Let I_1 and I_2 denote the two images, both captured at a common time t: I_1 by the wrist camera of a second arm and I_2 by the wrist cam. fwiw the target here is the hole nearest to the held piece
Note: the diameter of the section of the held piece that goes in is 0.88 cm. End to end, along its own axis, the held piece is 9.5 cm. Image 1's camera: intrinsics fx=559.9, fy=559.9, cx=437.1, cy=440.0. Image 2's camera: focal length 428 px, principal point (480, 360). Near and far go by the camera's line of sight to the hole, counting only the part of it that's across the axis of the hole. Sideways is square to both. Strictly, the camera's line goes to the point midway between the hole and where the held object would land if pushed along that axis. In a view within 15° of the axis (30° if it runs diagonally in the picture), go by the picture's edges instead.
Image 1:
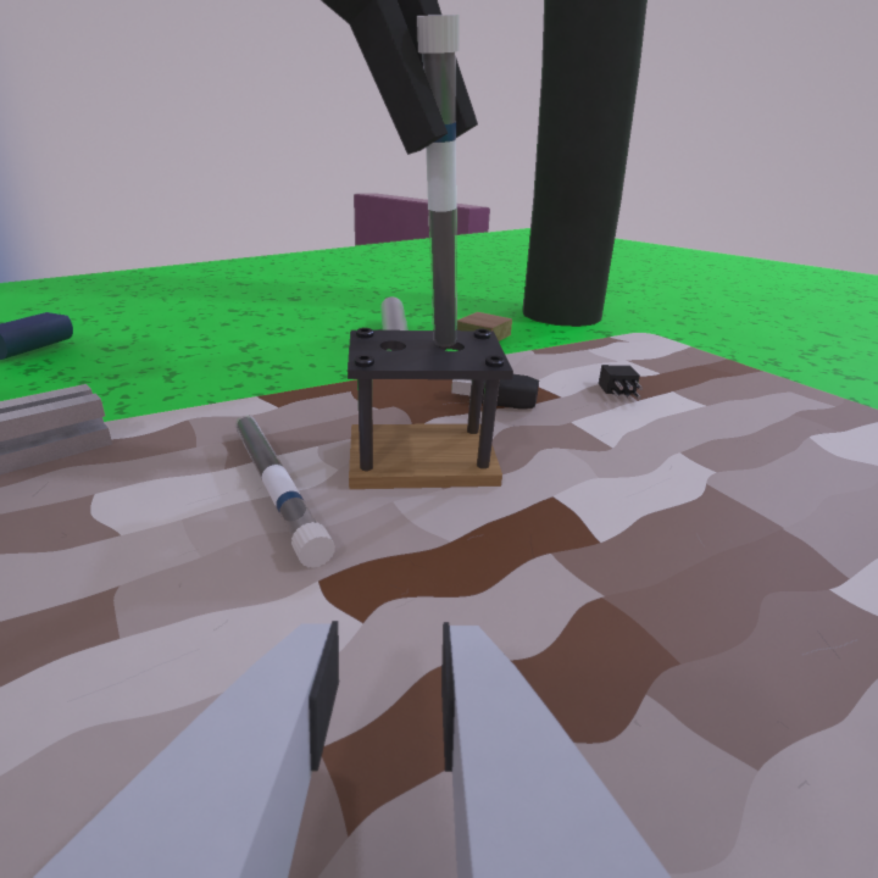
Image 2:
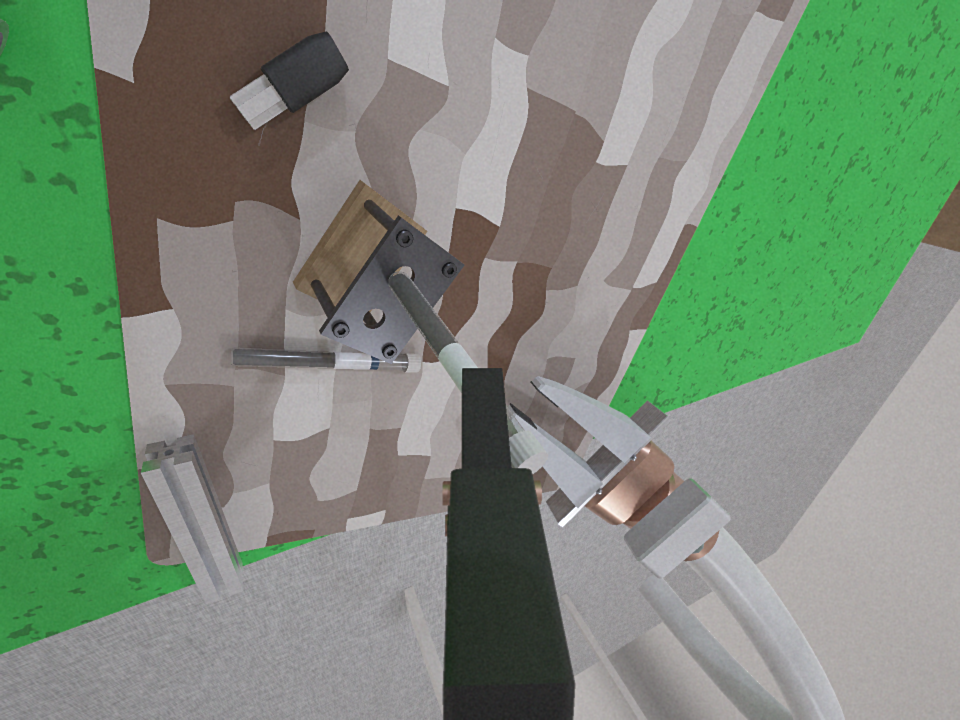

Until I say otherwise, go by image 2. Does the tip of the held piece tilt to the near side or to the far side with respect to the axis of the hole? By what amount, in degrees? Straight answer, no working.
6.4° to the near side

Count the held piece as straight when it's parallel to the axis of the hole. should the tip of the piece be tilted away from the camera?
yes
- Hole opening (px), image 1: (451, 346)
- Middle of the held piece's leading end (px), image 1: (445, 341)
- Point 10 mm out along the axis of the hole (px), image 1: (453, 319)
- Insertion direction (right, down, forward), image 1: [-0.05, 0.85, 0.53]
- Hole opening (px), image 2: (404, 277)
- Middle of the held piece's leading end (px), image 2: (397, 280)
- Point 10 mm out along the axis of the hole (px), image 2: (413, 287)
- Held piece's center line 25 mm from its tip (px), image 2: (423, 315)
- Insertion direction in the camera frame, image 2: [-0.49, -0.54, 0.68]
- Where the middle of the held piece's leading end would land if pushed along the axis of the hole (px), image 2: (397, 279)
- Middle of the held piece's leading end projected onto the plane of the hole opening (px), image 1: (445, 344)

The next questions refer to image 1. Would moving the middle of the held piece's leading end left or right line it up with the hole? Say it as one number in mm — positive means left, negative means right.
-2
